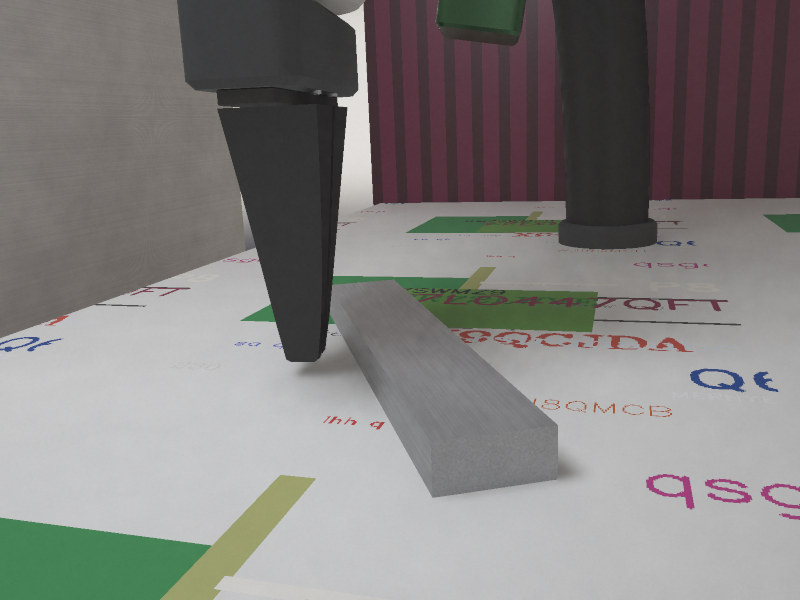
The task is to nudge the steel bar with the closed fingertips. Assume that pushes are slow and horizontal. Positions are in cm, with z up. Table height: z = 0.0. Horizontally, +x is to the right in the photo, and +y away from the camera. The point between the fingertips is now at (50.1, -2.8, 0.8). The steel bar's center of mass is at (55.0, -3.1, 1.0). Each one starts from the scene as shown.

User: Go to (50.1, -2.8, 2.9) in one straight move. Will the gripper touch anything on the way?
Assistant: No

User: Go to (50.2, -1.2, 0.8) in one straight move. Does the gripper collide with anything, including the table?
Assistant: No

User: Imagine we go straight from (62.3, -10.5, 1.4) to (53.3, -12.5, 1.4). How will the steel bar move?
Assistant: It slides, and turns clockwise by about 25° (seen from above).

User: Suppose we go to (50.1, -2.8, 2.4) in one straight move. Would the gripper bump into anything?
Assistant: No

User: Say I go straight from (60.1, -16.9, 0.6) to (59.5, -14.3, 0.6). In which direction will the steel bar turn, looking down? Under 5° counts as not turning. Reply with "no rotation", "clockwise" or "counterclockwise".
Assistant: no rotation

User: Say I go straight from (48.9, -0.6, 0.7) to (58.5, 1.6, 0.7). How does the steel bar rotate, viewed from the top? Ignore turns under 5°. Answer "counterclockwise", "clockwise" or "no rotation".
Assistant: clockwise

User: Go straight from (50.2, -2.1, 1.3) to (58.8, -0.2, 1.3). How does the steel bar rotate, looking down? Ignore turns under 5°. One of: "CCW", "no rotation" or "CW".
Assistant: CW

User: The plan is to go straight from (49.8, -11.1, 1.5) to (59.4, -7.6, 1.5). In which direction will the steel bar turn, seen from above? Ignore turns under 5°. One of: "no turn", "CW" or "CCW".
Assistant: CCW

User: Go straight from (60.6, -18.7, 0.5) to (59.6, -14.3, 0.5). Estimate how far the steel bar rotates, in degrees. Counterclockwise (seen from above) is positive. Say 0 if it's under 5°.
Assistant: 0
